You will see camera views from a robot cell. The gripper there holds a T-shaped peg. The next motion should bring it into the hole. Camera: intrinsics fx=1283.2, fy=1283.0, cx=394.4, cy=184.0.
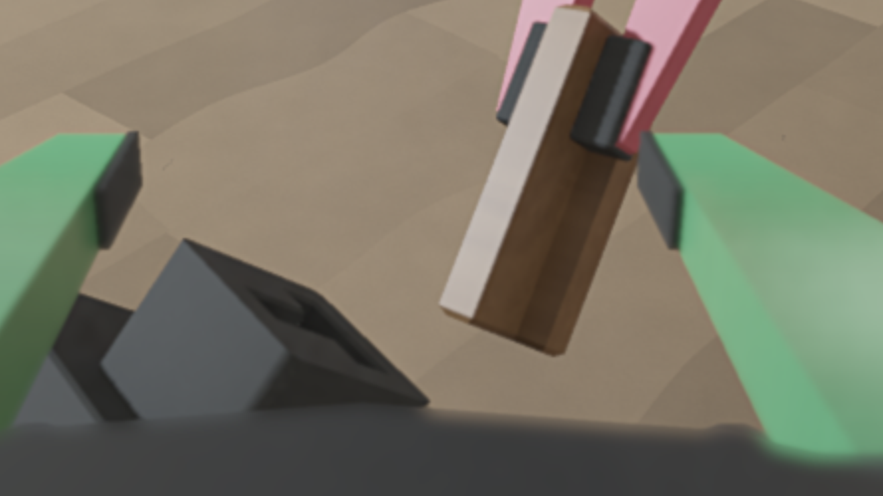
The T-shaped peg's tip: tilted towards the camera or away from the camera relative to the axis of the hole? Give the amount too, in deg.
Towards, 9°
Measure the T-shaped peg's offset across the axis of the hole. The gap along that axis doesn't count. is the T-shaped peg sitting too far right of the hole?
yes
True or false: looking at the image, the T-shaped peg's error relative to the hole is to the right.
True
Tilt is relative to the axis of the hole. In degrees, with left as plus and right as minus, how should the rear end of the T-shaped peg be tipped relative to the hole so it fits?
-13°
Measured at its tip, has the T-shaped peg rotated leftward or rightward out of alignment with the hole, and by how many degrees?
Rightward, 13°
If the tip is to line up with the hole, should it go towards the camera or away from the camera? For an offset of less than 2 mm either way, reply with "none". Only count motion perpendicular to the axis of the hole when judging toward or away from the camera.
Towards
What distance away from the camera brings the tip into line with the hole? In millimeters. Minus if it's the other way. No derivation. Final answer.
-21.8
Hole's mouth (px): x=307, y=320
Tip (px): x=485, y=330
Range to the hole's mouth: 19.3 cm
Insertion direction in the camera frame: [-0.56, 0.83, 0.09]
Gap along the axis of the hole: 10.7 mm
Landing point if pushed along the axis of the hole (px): x=449, y=383
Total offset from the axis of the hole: 32.3 mm
